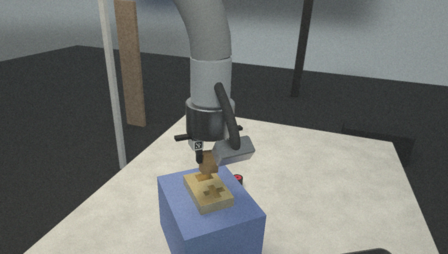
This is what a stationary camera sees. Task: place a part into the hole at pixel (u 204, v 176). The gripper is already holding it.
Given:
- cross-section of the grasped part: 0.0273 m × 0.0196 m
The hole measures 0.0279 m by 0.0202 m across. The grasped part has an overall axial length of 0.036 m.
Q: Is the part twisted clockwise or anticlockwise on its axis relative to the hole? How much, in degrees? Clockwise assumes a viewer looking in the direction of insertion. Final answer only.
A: 0°

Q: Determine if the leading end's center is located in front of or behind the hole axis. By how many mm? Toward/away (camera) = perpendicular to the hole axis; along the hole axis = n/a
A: Can't tell exactly from this view: probably between 25.0 mm in front and 12.0 mm in front. A closer look or another angle would help.

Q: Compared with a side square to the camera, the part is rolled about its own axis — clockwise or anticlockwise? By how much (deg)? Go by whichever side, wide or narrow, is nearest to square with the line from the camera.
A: Anticlockwise, 23°

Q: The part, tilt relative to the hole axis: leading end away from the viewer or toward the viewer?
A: Toward

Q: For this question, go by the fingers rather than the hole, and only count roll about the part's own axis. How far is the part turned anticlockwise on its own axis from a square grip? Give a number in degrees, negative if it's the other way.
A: 0
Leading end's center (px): [208, 171]
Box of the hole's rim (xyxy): [195, 171, 213, 181]
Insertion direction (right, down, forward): [-0.04, 0.90, 0.43]
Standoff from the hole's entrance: 23.6 mm
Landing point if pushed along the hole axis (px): [208, 183]
